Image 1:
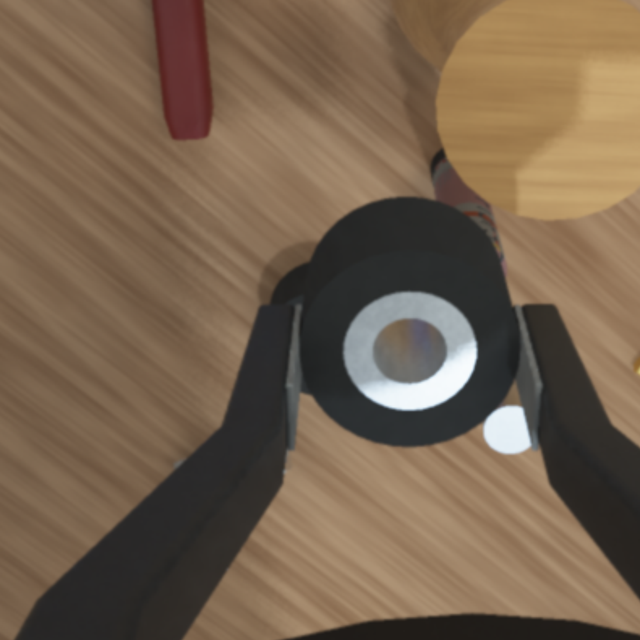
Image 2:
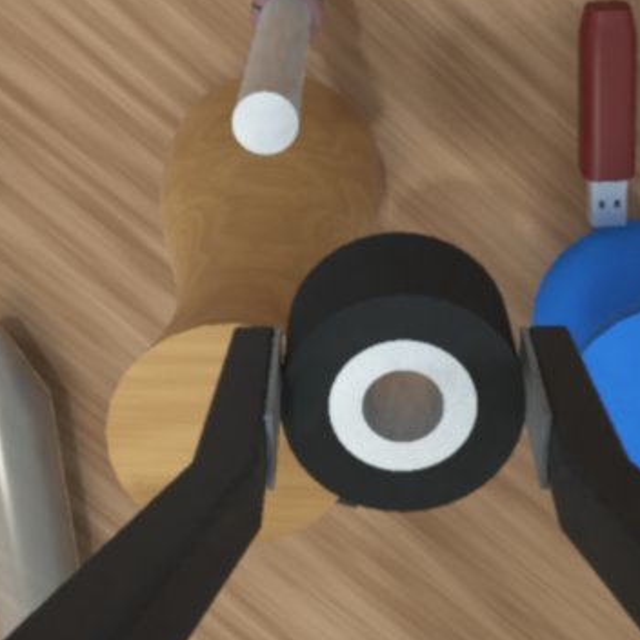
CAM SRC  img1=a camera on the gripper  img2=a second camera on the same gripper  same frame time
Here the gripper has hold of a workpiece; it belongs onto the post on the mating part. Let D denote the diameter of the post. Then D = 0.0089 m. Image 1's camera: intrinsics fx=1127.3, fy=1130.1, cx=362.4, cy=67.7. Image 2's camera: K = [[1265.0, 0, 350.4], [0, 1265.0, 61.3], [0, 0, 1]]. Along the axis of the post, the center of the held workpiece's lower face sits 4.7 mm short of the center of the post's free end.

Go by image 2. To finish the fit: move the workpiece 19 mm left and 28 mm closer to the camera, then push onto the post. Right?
Yes. It's already straight, so go ahead.
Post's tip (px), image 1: [511, 430]
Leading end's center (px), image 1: [404, 286]
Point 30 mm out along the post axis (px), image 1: [537, 556]
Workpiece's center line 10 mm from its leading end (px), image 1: [407, 318]
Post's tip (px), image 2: [265, 123]
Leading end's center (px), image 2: [397, 331]
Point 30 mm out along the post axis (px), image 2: [248, 211]
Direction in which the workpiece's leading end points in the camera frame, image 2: [0.00, -0.29, 0.96]
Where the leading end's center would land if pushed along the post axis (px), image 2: [396, 314]
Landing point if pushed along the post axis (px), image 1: [403, 272]
